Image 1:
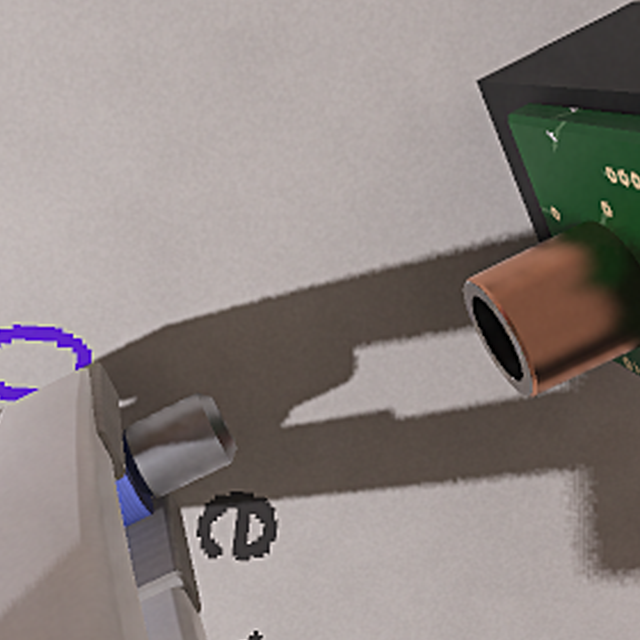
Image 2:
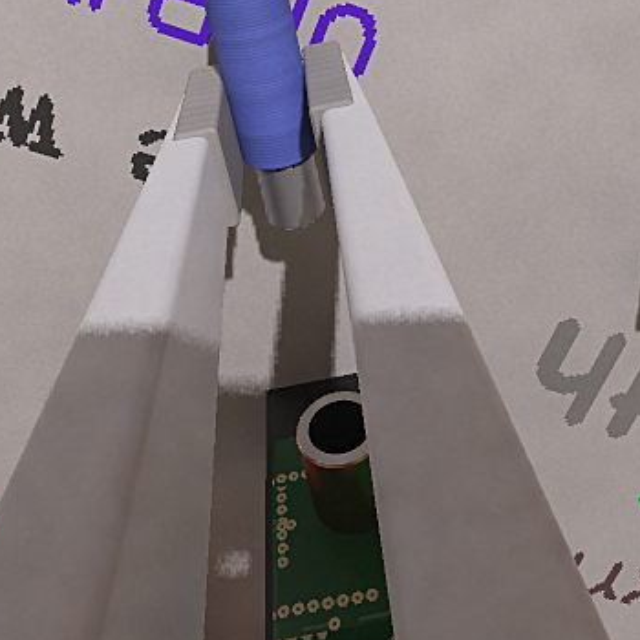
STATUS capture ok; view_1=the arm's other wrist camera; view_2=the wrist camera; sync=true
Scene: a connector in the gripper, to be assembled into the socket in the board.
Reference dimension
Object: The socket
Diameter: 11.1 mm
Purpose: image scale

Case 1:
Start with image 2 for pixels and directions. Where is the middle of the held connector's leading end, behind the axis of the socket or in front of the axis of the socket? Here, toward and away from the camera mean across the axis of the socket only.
Behind
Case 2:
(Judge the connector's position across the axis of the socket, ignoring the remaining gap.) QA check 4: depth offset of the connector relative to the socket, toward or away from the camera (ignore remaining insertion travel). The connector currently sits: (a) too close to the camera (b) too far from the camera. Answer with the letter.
b
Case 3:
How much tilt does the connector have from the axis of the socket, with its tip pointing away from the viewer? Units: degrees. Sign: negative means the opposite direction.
0
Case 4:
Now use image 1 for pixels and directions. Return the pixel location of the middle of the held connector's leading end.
(225, 422)
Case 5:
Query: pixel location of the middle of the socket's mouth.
(496, 338)
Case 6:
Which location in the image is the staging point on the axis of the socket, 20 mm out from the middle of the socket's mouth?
(340, 413)
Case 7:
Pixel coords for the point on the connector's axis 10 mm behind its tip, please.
(157, 454)
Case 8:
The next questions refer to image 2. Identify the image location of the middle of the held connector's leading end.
(297, 218)
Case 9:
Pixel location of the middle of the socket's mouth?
(339, 426)
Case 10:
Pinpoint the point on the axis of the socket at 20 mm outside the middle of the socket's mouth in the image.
(317, 331)
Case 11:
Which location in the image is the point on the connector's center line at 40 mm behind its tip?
(247, 6)
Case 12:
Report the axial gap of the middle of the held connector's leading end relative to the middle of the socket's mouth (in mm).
33.3 mm
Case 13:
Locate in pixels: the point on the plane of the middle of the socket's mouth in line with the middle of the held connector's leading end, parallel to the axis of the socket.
(333, 369)
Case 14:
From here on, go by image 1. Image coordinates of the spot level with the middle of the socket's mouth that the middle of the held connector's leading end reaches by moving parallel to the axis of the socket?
(456, 310)
